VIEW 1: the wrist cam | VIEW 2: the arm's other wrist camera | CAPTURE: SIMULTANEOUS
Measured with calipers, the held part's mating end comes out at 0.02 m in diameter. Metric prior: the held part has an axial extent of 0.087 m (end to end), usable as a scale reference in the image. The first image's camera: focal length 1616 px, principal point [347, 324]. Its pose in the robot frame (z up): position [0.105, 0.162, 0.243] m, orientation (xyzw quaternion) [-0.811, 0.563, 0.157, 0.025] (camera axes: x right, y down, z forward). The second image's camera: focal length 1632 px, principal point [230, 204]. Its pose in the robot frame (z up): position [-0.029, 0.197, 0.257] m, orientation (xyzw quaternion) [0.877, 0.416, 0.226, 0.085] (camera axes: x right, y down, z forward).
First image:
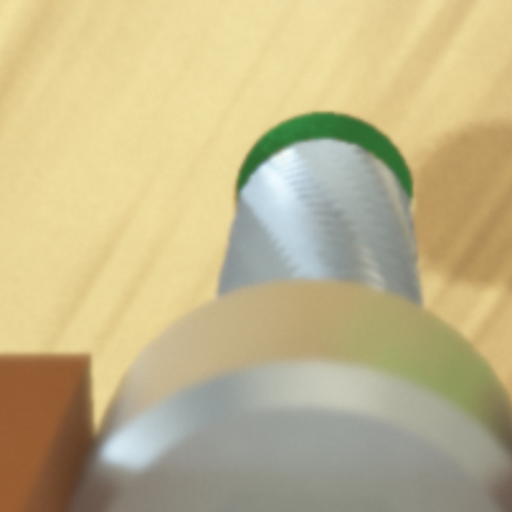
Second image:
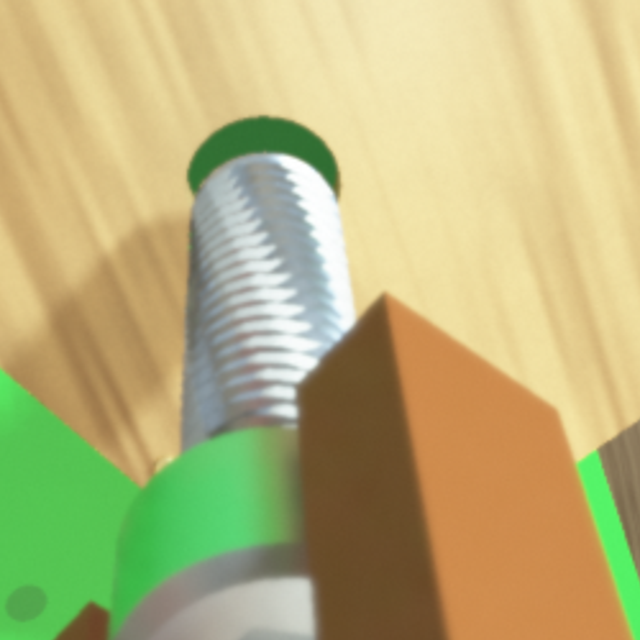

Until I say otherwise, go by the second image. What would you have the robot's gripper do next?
It's lined up and straight, so slide it straight in.
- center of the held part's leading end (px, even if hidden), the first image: [323, 223]
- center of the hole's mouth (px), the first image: [324, 201]
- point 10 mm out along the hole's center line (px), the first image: [323, 223]
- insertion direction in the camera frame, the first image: [0.00, -0.32, 0.95]
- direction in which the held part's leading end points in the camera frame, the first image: [0.00, -0.33, 0.94]
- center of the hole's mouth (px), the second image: [263, 186]
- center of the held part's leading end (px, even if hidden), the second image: [263, 217]
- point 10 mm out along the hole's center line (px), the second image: [265, 221]
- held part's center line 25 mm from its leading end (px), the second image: [269, 317]
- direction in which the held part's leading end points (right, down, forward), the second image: [-0.01, -0.46, 0.89]
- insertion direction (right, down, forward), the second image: [-0.01, -0.47, 0.88]
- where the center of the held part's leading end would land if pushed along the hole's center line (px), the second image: [261, 185]
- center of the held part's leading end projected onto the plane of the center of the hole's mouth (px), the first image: [324, 202]
